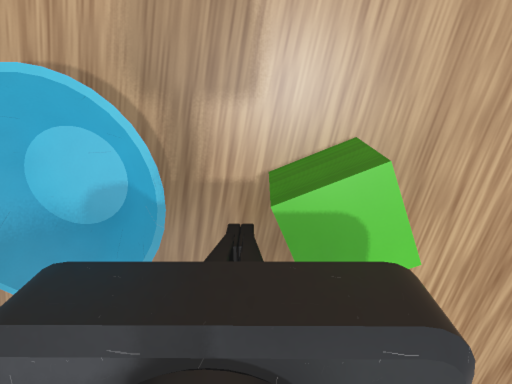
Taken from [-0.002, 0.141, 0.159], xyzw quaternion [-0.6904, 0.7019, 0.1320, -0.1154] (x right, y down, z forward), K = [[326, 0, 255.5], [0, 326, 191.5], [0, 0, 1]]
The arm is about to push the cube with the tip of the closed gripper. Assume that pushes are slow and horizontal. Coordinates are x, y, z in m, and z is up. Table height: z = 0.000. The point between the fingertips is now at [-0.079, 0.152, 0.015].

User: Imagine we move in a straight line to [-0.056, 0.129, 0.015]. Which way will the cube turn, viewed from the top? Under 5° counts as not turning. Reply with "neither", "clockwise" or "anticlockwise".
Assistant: clockwise
